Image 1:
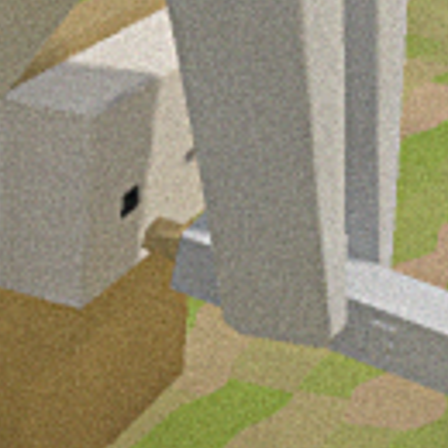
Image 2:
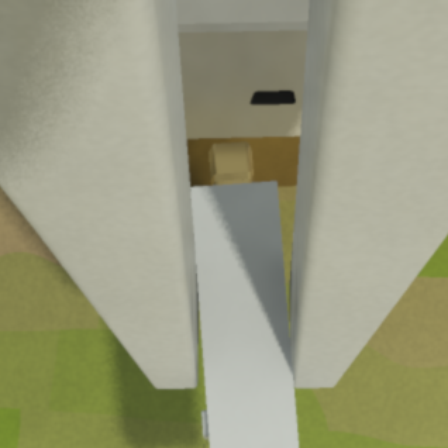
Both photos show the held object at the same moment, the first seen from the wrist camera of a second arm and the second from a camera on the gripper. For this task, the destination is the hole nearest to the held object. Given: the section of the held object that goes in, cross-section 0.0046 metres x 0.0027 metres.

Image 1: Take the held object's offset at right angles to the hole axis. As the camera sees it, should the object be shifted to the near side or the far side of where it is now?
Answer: the far side
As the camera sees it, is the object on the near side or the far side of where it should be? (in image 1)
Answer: the near side
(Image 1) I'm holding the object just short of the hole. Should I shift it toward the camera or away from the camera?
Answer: I should shift it away from the camera.
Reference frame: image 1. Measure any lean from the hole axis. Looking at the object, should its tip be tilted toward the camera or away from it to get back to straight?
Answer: away
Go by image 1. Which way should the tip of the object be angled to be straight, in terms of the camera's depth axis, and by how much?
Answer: Away from the camera, 6.3°
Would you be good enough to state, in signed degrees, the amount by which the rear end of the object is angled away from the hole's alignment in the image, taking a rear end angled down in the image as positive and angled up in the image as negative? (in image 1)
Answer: +6.9°
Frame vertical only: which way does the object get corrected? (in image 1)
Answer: Toward the top
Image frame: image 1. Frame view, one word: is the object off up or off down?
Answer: down
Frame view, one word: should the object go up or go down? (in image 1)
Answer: up
